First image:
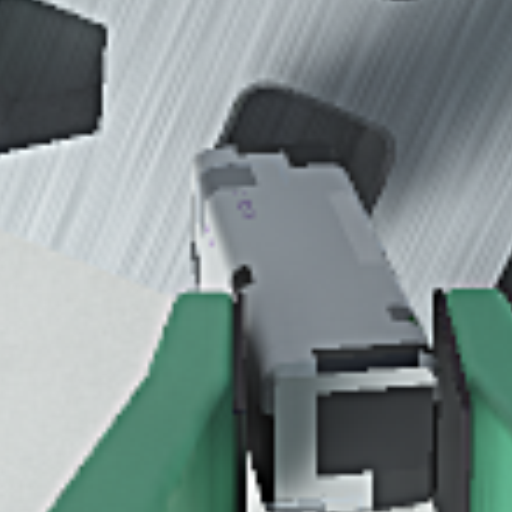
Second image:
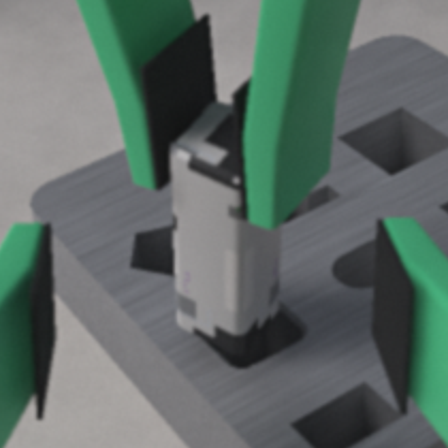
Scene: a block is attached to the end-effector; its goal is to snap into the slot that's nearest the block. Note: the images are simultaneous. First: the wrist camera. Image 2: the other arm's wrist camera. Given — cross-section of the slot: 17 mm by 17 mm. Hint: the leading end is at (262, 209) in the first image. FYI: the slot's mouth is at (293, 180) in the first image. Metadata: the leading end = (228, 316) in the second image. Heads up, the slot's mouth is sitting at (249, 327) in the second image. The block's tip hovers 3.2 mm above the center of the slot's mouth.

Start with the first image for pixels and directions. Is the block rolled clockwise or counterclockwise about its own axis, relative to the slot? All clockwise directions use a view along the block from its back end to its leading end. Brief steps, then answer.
Across its leading end, its midline runs from (198, 213) to (326, 205)
Matched to the slot, that would run from (203, 189) to (320, 228)
So it's rolled about 24° counterclockwise
Answer: Counterclockwise
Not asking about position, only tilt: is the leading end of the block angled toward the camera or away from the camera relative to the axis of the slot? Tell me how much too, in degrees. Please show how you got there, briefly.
Leading end at (262, 209)
30 mm back along its center line: (312, 337)
If it were straight, that would be at (266, 313)
The difference has a component of 28.1 px away from the camera
At about 9.69 px/mm, that's 28.1 / 9.69 = 2.9 mm
Its back end leans asin(2.9 / 30) = 6° that way, so its leading end points toward the camera
Answer: Toward, 6°
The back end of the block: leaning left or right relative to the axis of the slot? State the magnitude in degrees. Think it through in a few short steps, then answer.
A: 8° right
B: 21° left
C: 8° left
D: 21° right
Leading end at (262, 209)
30 mm back along its center line: (312, 337)
If it were straight, that would be at (266, 313)
The difference has a component of 45.0 px right
At about 10.47 px/mm, that's 45.0 / 10.47 = 4.3 mm
Its back end leans asin(4.3 / 30) = 8° that way, so its leading end points left
Answer: A
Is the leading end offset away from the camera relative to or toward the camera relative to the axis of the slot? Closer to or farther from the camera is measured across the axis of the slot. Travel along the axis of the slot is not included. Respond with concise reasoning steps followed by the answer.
The first image: leading end at (262, 209), slot at (293, 180)
The second image: leading end at (228, 316), slot at (249, 327)
Let g be the gap along the axis, d the offset away from the first image's camera, and s the offset to the right in the first image
s ≈ -3.5 mm
In the first image it looks 2.9 mm out along the axis: 0.32 g + 0.95 d + 0.02 s = 2.9
In the second image it looks 2.4 mm out along the axis: 0.72 g - 0.58 d - 0.37 s = 2.4
Solving: g = 3.2 mm, d = 2.1 mm
Answer: Away
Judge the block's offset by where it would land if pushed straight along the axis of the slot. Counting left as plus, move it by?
-3.5 mm
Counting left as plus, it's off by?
3.5 mm
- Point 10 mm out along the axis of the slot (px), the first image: (296, 210)
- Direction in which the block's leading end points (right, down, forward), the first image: [-0.15, -0.41, 0.90]
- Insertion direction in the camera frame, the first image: [0.00, -0.33, 0.94]
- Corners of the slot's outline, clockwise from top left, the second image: (191, 321), (259, 287), (308, 332), (238, 369)
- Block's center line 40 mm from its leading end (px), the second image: (228, 177)
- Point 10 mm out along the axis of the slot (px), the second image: (246, 290)
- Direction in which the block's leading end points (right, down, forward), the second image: [0.04, 0.70, 0.71]
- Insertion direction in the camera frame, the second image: [0.11, 0.80, 0.59]
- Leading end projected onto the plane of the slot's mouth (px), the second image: (229, 328)
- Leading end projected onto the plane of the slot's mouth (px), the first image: (262, 199)
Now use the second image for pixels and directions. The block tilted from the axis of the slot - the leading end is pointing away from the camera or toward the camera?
Away
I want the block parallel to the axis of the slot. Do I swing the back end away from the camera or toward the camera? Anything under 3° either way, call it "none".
Away
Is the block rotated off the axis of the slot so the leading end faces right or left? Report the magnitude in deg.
Left, 4°
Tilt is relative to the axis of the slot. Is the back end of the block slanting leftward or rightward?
It slants rightward.
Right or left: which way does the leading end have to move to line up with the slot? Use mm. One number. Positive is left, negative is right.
-4.1
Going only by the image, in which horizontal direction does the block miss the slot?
Leftward
